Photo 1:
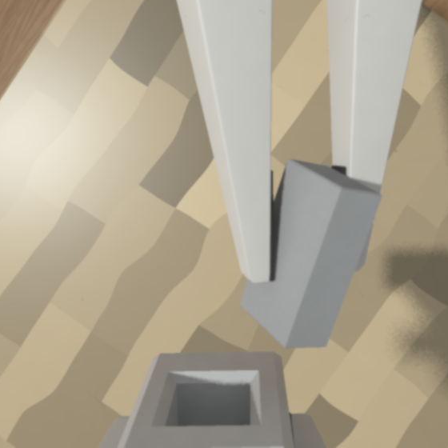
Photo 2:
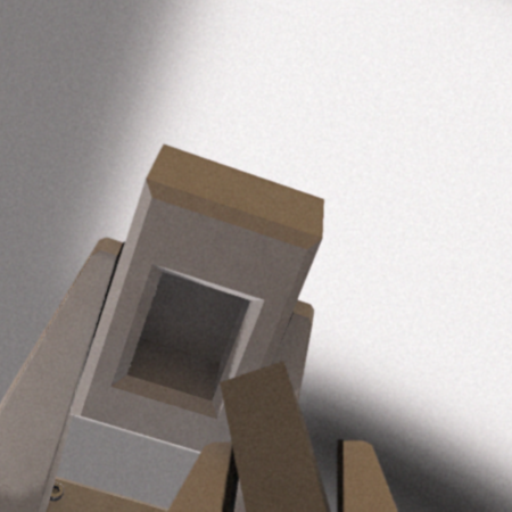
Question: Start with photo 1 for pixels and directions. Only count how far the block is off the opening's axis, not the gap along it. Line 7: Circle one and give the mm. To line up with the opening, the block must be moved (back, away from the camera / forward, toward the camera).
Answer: Forward, toward the camera, 2.5 mm

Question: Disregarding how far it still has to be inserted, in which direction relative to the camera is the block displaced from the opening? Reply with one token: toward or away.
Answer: away

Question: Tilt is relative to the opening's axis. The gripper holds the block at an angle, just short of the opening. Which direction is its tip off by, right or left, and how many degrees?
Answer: Left, 18.2 degrees

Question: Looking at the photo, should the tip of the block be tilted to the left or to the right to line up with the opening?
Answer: To the right.

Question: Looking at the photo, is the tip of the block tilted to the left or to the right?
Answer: To the left.

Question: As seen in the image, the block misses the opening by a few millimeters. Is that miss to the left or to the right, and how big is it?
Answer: To the right, 14.9 mm

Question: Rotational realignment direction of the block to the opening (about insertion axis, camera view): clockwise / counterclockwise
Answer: clockwise

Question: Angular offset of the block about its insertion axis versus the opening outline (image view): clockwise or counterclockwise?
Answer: counterclockwise

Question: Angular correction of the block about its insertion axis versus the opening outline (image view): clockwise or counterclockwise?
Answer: clockwise

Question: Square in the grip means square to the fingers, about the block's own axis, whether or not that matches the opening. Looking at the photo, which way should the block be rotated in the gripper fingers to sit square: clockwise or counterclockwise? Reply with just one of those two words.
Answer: clockwise

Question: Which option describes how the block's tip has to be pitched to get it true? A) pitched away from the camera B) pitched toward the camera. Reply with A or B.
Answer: B

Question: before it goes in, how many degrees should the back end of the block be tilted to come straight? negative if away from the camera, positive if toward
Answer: -7.3°

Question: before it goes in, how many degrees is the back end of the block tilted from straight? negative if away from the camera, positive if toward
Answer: +7.3°
